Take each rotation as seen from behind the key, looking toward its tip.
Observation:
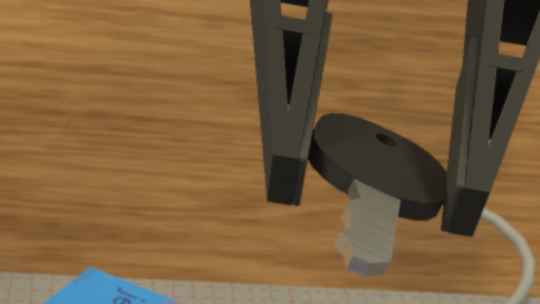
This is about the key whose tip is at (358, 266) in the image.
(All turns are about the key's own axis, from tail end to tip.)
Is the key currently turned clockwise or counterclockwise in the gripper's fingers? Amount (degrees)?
14.9 degrees counterclockwise

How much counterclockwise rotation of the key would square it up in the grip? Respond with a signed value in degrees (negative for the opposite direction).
-14.9
